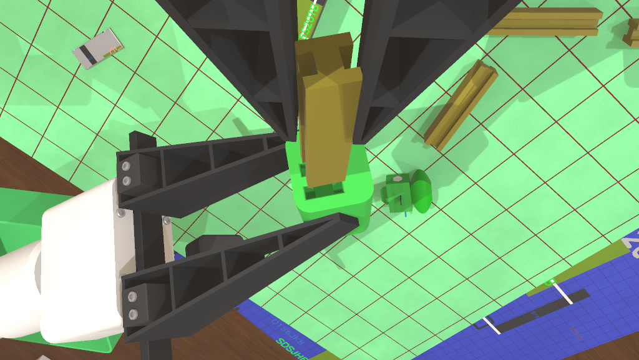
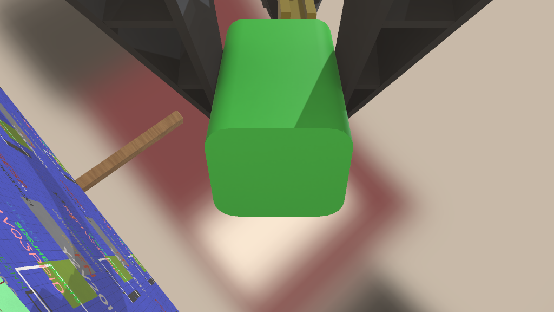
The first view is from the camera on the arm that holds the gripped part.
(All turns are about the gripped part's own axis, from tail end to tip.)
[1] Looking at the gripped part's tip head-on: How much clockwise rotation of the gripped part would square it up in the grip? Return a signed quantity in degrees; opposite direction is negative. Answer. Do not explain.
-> -15

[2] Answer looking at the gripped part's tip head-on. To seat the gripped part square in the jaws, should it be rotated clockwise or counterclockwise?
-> Counterclockwise

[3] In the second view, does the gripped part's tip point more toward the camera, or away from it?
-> Toward

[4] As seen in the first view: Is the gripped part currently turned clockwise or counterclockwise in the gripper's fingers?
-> Counterclockwise

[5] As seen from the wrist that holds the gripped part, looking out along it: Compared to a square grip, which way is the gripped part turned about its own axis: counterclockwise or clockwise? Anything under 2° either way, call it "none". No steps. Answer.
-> Counterclockwise
